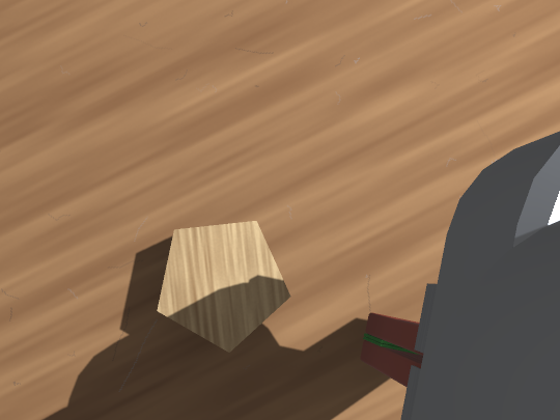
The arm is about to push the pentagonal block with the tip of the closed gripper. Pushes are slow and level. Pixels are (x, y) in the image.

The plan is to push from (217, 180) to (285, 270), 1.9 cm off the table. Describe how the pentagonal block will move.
It slides, and turns clockwise by about 45° (seen from above).
